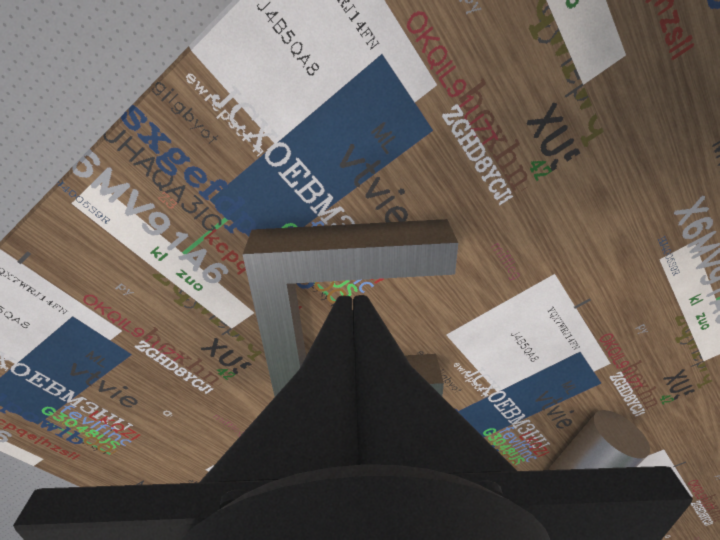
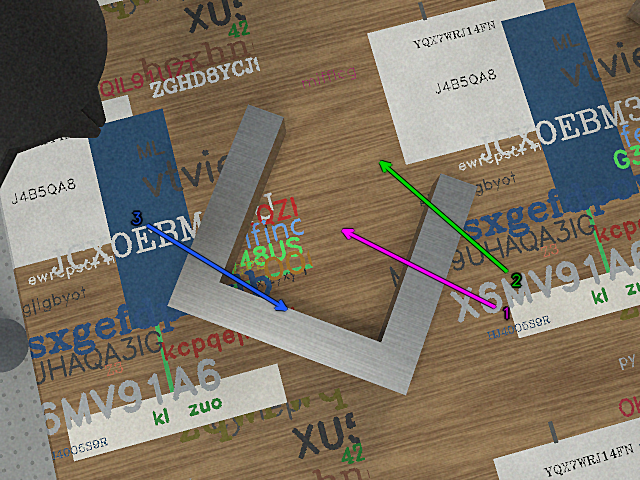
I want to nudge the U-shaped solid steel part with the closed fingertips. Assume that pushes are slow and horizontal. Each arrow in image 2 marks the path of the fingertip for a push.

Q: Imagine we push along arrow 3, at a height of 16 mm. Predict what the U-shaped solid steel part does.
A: It slides, and turns counterclockwise by about 15° (seen from above).
